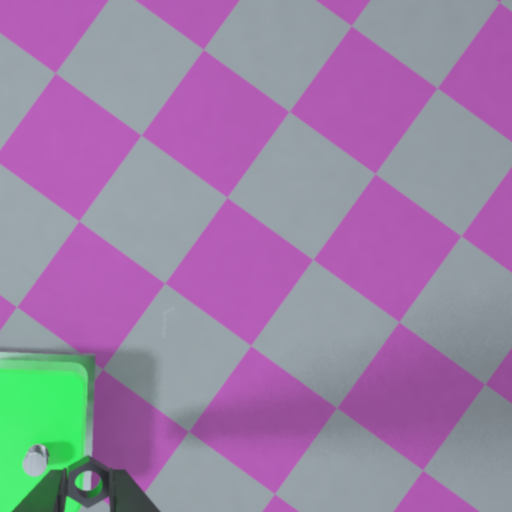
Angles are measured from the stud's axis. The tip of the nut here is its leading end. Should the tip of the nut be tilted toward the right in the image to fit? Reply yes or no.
yes

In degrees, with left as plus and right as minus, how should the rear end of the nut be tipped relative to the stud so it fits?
+5°

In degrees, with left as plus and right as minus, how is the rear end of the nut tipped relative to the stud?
-5°

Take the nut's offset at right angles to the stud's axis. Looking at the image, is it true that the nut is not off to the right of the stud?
No

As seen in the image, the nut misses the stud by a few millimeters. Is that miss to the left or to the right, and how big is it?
To the right, 13 mm

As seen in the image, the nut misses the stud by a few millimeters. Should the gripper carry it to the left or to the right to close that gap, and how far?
To the left, 13 mm
